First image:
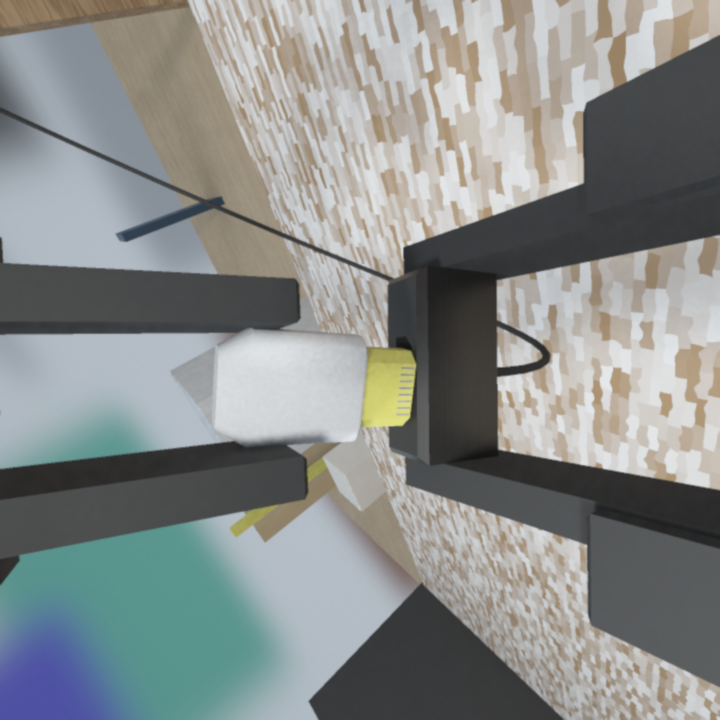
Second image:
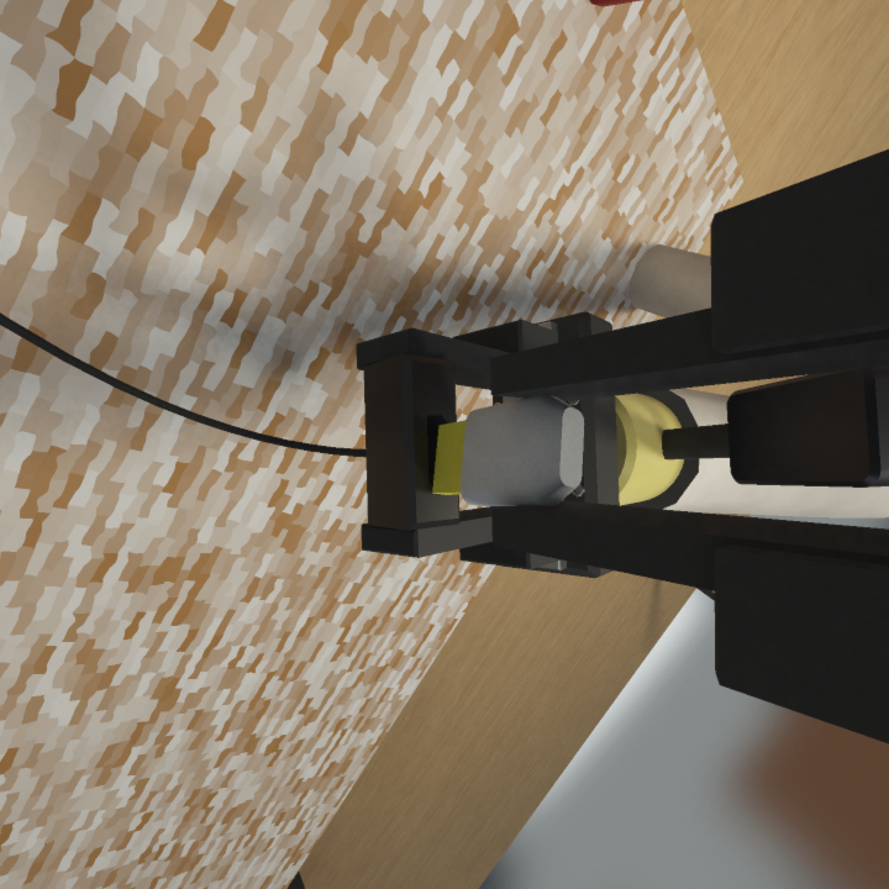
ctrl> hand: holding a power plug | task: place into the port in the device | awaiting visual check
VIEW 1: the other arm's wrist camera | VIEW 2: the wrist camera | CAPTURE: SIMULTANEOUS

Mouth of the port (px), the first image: (404, 374)
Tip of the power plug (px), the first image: (405, 388)
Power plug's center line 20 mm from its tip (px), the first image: (325, 387)
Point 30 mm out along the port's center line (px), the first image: (279, 377)
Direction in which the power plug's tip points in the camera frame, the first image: [0.90, 0.03, 0.44]
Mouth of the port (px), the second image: (439, 449)
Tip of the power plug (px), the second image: (445, 461)
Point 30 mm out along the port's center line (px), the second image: (520, 443)
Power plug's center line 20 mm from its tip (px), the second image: (496, 455)
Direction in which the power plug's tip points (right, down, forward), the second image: [-0.62, 0.08, 0.78]
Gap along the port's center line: 0 mm
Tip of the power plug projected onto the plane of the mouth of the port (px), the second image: (444, 461)
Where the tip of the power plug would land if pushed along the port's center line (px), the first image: (407, 387)

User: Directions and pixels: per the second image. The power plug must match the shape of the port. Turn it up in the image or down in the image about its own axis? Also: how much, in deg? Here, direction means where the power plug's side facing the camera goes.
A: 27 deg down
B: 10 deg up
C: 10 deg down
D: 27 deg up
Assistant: C

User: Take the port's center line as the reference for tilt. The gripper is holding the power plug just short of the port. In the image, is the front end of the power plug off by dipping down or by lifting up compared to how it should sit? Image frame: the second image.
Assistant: down

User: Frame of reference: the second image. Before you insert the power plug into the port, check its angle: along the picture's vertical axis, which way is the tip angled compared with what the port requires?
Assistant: Down

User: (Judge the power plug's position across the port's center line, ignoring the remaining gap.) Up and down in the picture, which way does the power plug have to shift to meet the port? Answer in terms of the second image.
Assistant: Up

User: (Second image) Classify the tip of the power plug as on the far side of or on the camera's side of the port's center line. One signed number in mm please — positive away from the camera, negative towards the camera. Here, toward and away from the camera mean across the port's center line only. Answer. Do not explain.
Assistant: 1

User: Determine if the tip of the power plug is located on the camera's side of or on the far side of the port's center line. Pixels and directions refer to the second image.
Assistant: Far side

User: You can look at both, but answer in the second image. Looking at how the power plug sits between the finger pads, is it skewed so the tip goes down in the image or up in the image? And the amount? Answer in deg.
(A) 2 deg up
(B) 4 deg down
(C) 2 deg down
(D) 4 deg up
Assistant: B
